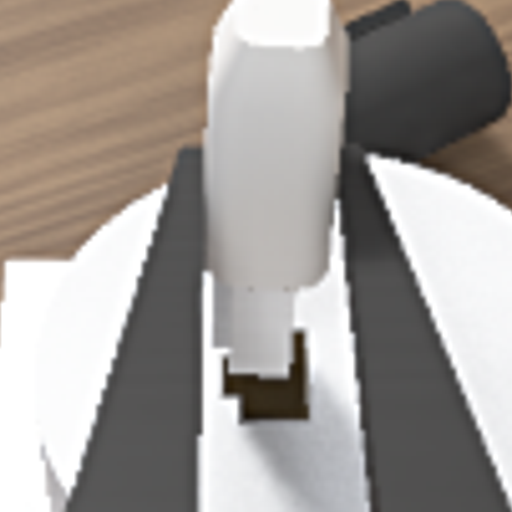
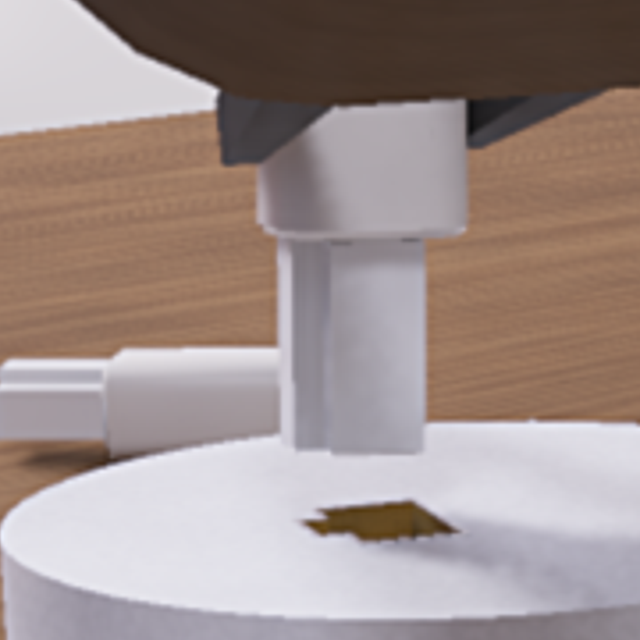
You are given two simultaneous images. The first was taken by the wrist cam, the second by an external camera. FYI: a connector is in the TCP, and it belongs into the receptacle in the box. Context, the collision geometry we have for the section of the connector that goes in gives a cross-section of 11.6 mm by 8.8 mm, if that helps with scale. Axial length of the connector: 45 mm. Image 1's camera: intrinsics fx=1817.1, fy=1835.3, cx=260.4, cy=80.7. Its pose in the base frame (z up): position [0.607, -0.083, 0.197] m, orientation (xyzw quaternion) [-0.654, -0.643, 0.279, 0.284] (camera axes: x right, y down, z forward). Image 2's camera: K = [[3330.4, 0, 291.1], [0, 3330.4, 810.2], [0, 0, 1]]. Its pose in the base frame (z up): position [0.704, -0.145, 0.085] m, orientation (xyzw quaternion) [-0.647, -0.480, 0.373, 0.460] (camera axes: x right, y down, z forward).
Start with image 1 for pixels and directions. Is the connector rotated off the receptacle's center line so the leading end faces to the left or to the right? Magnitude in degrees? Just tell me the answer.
Left, 2.4 degrees
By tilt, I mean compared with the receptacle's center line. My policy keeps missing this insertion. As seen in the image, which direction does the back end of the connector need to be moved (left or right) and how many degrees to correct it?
Left, 2.4 degrees
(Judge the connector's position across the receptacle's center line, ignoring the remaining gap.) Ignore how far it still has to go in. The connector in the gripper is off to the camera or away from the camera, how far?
Away from the camera, 1 mm.
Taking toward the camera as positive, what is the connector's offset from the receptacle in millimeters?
-1 mm
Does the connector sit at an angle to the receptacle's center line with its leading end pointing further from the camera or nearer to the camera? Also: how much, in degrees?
Nearer, 3.4 degrees
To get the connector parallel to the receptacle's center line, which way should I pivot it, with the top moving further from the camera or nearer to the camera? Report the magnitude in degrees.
Nearer, 3.4 degrees
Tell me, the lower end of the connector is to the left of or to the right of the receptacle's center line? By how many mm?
Left, 1 mm
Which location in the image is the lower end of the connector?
(261, 336)
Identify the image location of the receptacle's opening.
(274, 375)
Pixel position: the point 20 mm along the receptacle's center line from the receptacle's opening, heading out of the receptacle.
(275, 255)
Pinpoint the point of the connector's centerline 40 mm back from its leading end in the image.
(279, 53)
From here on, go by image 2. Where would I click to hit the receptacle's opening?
(388, 521)
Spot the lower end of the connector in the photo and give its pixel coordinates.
(362, 445)
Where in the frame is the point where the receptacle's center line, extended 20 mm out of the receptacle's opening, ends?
(378, 240)
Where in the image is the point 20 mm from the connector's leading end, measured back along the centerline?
(360, 160)
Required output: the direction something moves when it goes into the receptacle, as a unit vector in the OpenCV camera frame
[0.04, 0.95, 0.30]
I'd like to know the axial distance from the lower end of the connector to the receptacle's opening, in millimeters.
5 mm
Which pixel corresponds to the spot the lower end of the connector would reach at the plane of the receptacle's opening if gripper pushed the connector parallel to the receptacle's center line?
(365, 519)
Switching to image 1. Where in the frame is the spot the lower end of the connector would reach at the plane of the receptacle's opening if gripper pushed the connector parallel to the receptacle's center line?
(261, 367)
